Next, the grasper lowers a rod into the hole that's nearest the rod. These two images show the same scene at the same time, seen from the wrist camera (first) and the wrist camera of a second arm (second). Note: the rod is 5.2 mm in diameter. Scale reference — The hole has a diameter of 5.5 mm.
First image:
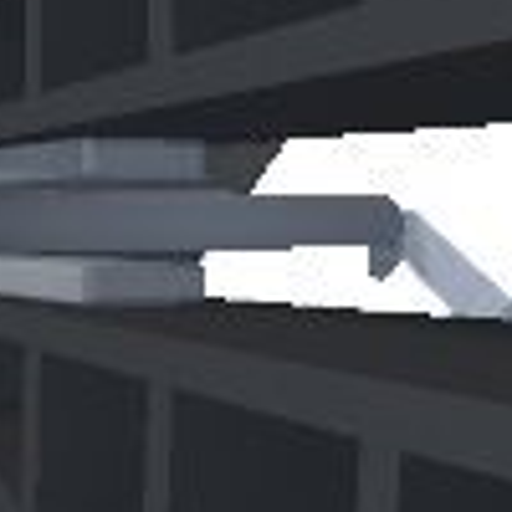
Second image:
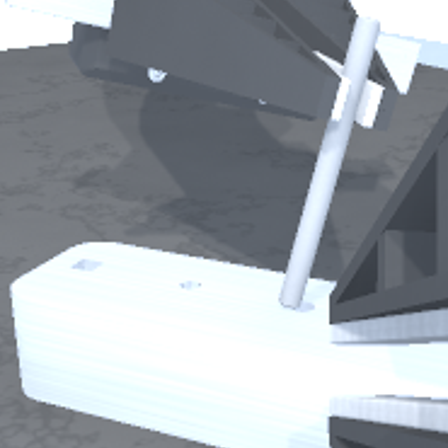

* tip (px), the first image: (390, 222)
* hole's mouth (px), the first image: (384, 253)
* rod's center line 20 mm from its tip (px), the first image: (229, 221)
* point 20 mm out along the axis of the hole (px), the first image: (230, 203)
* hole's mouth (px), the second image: (302, 306)
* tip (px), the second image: (289, 304)
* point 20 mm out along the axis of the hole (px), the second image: (305, 224)
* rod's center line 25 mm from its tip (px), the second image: (318, 200)
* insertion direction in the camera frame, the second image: [-0.01, 0.88, 0.47]
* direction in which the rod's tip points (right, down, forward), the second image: [-0.25, 0.88, 0.40]
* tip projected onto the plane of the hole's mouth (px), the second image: (288, 306)
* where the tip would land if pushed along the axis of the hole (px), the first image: (395, 223)
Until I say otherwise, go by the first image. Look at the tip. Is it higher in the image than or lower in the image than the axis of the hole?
higher
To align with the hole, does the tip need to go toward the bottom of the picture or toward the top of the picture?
down
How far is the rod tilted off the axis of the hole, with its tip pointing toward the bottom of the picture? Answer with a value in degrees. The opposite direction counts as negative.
-13.9
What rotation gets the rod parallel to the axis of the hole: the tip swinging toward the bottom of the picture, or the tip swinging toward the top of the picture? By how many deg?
13.9° down
